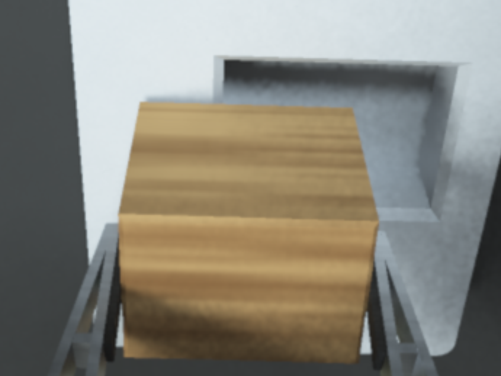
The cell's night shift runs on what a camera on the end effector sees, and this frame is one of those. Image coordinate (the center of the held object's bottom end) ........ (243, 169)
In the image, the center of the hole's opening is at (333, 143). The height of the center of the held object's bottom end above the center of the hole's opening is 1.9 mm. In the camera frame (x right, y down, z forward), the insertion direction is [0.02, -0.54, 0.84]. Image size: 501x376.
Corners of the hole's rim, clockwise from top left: (223, 64), (460, 71), (432, 214), (219, 208)
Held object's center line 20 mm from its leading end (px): (243, 228)
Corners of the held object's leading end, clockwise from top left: (144, 103), (347, 109), (333, 229), (147, 224)
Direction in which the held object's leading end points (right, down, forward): [0.01, -0.50, 0.86]
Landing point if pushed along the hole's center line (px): (243, 163)
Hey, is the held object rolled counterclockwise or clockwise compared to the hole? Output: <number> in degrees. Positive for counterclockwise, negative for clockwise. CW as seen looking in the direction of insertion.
0
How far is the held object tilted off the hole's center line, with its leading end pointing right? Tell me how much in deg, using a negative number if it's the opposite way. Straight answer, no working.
0
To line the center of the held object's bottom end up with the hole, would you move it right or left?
Right
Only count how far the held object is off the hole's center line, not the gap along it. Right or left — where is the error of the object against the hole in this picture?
Left
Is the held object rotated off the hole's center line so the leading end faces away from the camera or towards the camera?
Away
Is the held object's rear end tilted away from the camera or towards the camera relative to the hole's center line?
Towards
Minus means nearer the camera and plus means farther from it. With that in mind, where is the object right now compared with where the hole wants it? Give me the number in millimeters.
+3.4 mm
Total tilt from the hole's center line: 3°
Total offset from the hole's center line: 19.2 mm
